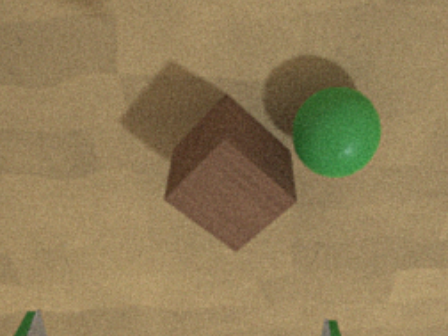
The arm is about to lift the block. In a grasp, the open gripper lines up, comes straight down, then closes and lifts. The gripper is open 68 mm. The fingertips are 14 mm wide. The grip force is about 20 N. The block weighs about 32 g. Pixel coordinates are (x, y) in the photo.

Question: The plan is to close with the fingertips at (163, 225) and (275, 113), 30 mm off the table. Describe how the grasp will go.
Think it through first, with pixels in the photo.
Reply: Way in: clear.
The fingers overlap it by 10 mm from their tips.
Width at the pads: 35 mm
Once gripped, the pads press on it head-on.
Weight: about 32 g
Center of mass: (231, 173), 9 mm horizontally from the middle of where it's gripped
The pads can hold that.
Answer: It's held firmly, and lifts cleanly.
